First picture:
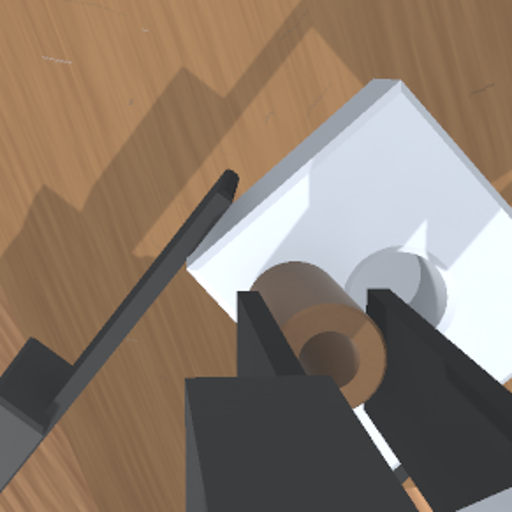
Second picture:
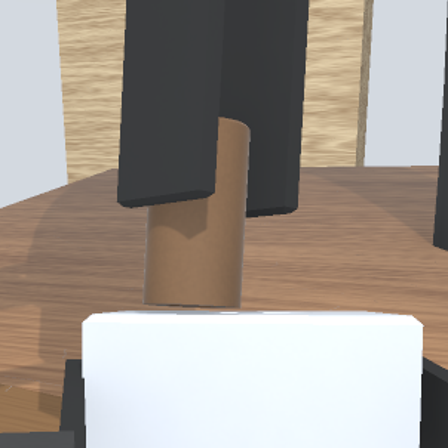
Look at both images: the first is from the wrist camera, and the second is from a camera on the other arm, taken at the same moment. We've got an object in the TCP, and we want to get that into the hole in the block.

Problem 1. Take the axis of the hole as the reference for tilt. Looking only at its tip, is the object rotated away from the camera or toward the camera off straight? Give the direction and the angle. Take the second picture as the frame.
Toward the camera, 2°
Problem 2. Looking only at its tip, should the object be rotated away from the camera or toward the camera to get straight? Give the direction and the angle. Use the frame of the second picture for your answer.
Away from the camera, 2°
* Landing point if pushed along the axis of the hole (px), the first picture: [292, 306]
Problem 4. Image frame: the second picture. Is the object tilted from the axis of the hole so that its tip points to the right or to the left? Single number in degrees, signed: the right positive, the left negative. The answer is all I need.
-2
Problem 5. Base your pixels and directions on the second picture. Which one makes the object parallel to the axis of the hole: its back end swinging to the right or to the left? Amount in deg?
2° left
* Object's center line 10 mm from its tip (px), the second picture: [194, 247]
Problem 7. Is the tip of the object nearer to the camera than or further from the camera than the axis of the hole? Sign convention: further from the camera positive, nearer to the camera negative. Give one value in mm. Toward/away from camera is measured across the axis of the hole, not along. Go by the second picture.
-14
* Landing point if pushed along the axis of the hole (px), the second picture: [191, 313]
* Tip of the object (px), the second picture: [191, 306]
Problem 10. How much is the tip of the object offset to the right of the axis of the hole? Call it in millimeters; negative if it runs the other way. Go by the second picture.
-12
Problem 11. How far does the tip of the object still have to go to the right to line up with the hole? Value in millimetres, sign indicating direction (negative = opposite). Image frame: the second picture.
12
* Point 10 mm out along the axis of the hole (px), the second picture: [258, 258]
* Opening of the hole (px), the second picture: [257, 312]
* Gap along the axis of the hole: 1 mm
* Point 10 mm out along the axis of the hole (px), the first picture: [412, 316]
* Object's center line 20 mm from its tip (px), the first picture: [315, 341]
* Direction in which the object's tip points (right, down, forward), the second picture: [-0.05, 1.00, 0.04]
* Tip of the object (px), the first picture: [293, 308]
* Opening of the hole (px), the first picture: [399, 301]
